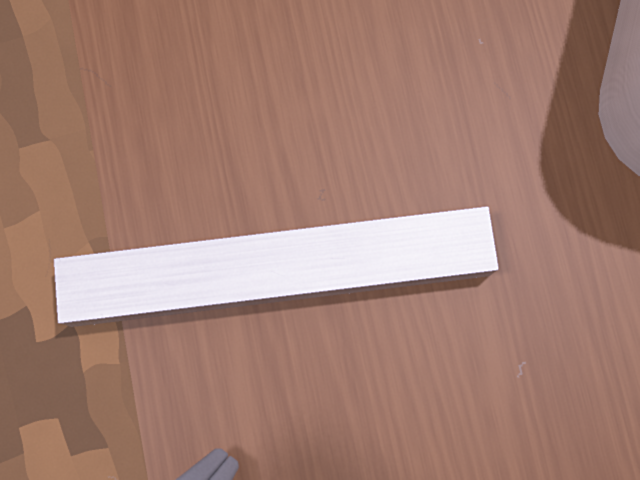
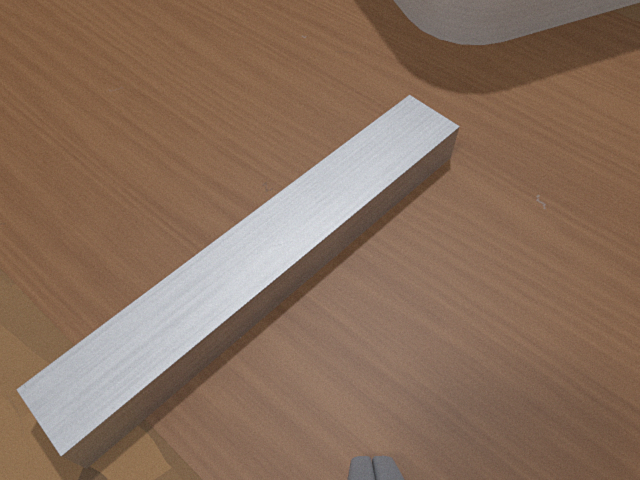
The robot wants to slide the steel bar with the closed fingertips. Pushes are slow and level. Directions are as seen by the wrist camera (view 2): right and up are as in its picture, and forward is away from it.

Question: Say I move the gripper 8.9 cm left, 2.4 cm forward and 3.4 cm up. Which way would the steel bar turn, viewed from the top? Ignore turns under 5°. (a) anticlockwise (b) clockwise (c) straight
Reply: b
